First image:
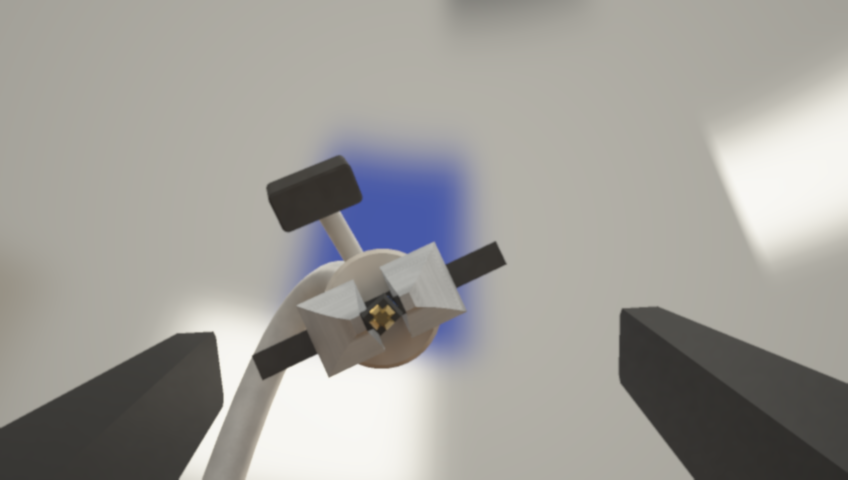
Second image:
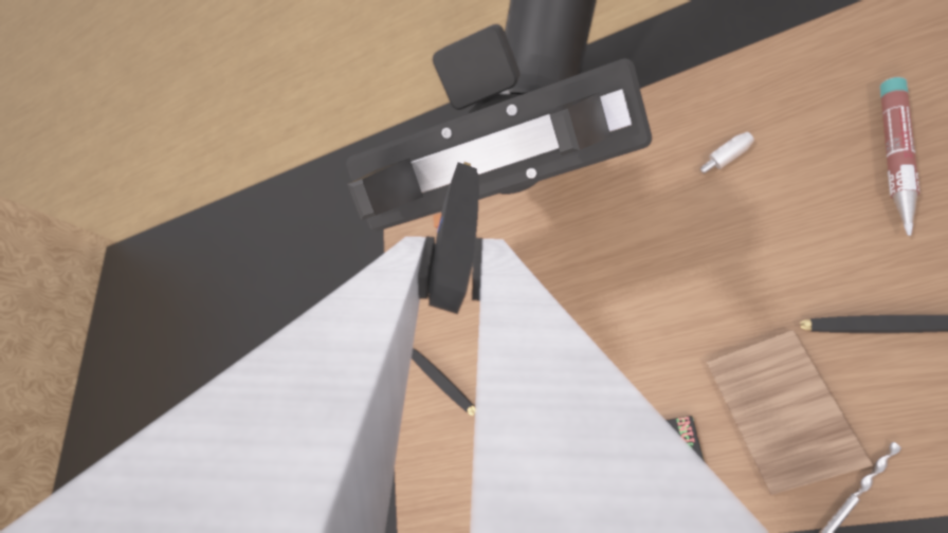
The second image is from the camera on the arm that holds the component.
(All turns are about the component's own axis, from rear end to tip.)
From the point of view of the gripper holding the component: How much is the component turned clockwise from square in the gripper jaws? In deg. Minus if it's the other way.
19
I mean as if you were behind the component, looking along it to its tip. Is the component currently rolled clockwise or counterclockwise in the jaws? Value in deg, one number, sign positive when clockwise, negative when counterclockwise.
19
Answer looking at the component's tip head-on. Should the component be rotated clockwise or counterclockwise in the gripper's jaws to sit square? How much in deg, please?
Clockwise, 19°
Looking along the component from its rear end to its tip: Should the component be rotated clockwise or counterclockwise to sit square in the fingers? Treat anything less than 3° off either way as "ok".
Counterclockwise
